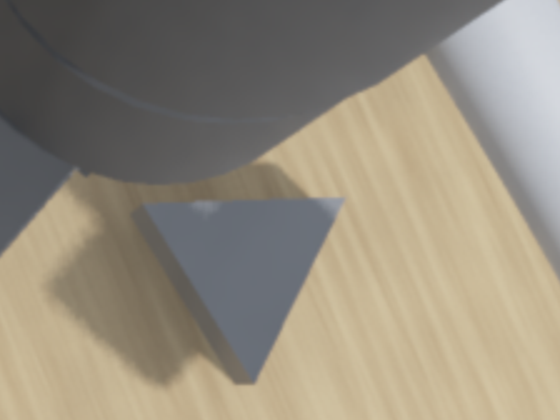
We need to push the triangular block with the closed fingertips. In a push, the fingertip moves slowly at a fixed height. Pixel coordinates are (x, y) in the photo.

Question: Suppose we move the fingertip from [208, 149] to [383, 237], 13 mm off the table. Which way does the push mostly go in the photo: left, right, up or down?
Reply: right

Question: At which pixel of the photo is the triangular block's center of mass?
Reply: [237, 265]

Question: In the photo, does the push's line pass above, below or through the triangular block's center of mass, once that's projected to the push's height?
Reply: Above it

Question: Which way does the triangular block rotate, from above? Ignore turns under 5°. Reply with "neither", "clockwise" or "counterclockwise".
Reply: clockwise
